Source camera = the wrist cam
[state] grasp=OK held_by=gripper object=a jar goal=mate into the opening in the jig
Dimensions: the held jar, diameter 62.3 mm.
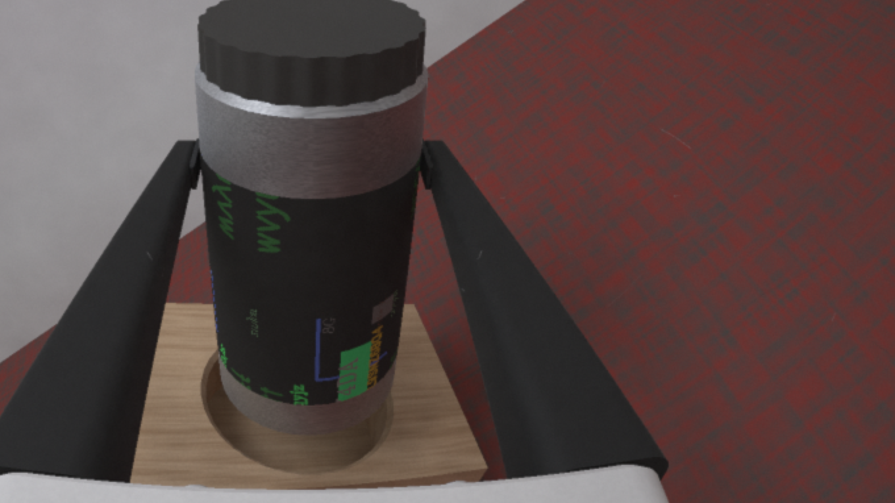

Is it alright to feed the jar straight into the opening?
No. Swing the jar's back end 10 deg right, pivoting on its leading end. Then guide it straight in.
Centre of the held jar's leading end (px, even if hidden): (307, 370)
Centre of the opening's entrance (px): (299, 393)
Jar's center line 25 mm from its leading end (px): (308, 321)
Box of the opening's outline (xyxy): [206, 329, 388, 469]

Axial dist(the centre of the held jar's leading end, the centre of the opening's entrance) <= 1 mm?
No
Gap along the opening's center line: 11.6 mm
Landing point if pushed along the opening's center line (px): (301, 391)
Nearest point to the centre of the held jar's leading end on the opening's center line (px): (304, 373)
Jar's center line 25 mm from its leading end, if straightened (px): (321, 322)
